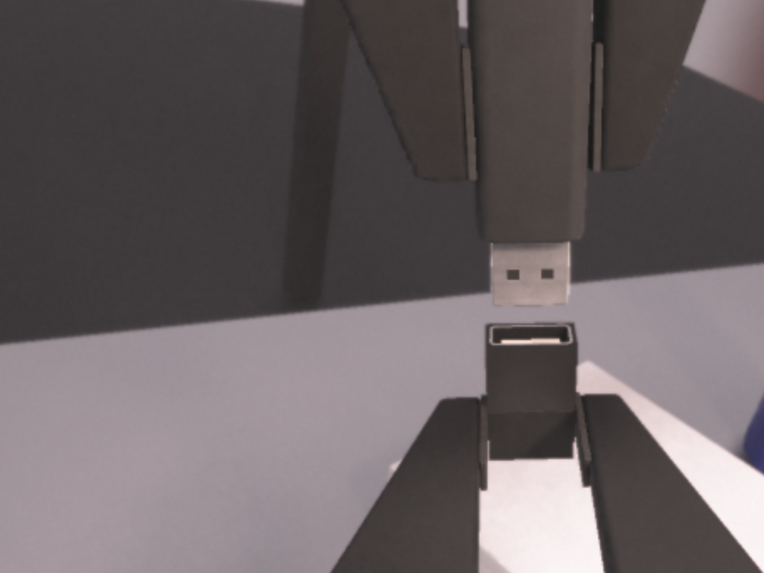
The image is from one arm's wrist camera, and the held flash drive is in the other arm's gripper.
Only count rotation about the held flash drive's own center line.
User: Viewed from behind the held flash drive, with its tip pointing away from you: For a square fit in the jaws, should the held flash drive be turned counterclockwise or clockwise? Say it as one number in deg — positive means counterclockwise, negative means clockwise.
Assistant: 9
